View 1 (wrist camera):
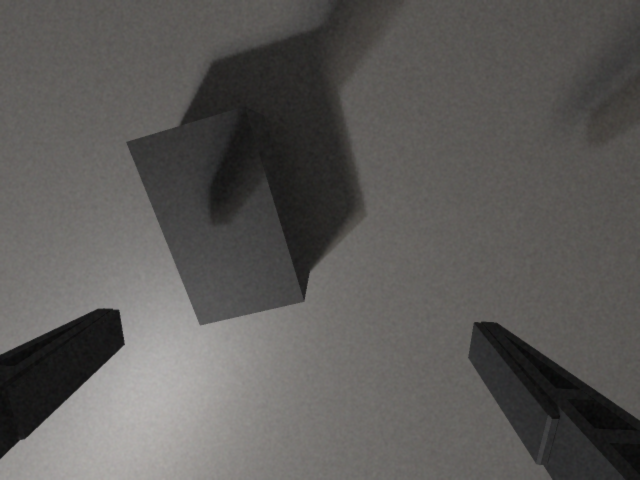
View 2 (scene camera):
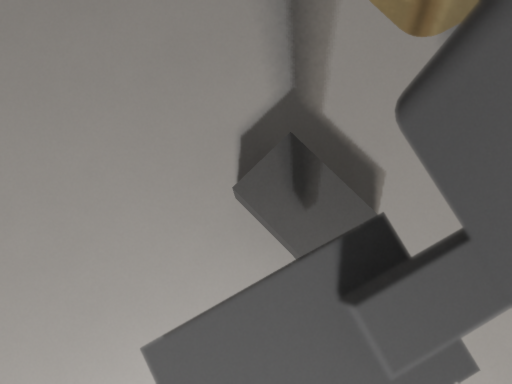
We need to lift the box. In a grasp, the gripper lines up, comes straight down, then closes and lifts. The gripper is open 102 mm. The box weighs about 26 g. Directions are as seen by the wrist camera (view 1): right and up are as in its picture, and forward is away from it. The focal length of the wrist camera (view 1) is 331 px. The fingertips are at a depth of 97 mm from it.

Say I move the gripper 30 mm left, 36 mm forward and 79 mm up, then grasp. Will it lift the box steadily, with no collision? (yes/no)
no
